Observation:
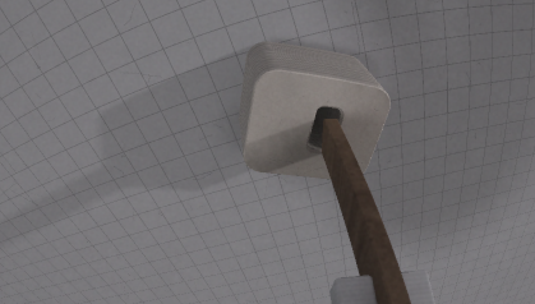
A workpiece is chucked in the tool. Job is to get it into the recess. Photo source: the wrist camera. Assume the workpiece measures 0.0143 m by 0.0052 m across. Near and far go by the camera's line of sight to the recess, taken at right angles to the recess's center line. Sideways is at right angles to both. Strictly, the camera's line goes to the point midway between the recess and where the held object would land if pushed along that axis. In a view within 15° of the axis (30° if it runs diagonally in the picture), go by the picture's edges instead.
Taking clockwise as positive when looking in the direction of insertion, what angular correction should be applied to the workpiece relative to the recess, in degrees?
11.5°
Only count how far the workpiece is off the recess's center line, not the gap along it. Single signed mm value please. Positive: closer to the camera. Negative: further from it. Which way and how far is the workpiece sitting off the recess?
-1.9
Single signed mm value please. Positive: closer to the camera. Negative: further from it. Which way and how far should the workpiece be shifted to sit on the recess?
1.9
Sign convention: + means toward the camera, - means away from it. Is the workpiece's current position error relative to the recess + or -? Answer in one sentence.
The error is -.
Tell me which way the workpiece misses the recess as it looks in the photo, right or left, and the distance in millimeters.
Right, 0.7 millimeters
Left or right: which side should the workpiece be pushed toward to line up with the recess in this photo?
left
